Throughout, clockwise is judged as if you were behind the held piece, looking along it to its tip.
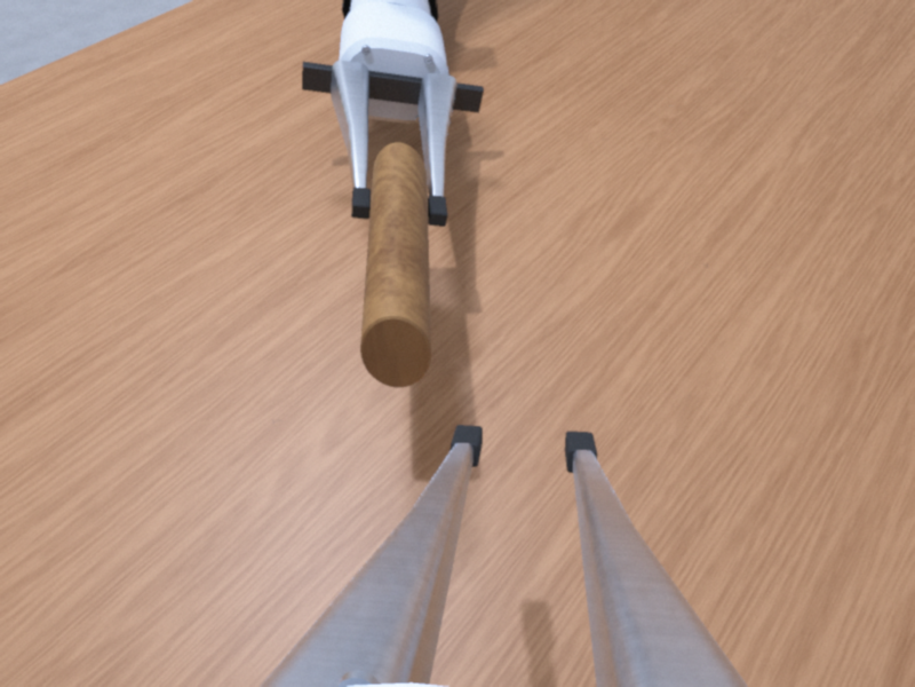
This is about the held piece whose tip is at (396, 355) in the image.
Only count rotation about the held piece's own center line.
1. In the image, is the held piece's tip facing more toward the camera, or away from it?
Toward
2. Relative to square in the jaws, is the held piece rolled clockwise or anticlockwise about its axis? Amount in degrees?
Clockwise, 11°
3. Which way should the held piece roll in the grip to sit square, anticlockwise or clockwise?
Anticlockwise
